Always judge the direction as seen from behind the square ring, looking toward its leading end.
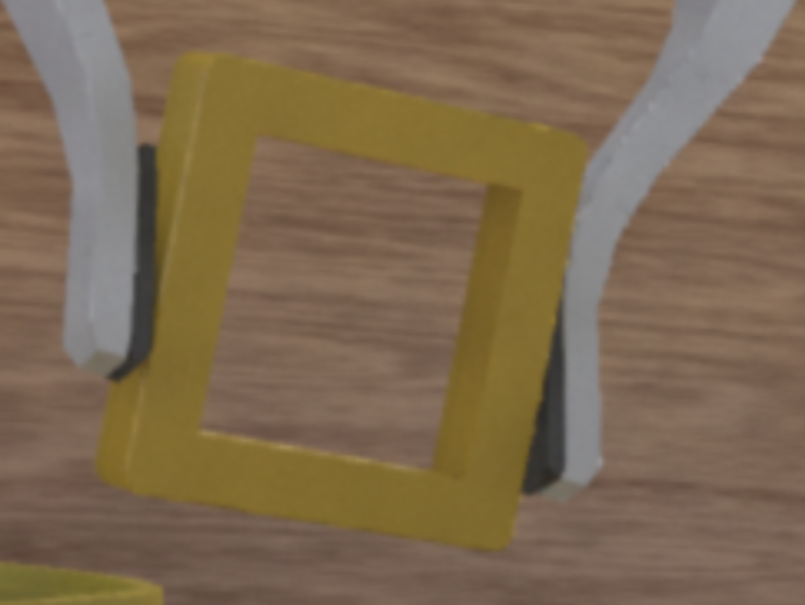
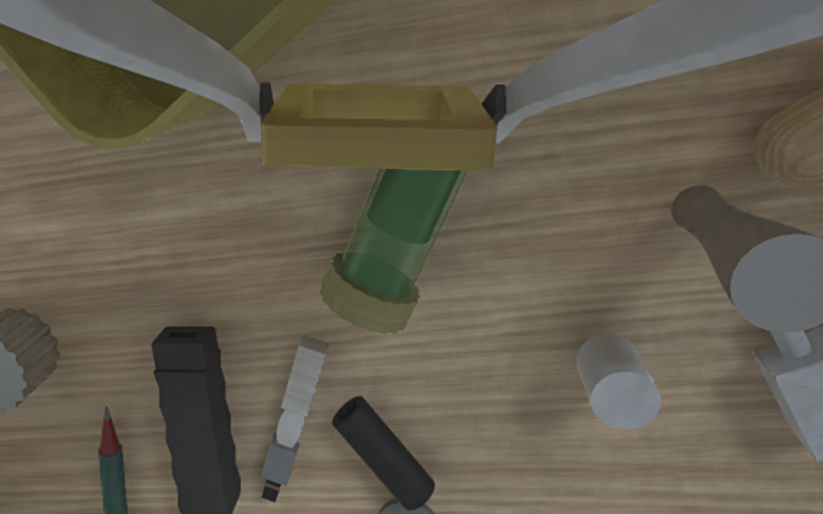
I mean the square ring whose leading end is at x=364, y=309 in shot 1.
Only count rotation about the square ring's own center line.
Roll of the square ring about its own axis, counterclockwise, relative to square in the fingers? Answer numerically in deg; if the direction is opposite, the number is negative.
-5
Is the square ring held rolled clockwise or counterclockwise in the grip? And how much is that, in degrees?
5° clockwise
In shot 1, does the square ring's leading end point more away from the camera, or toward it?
Toward
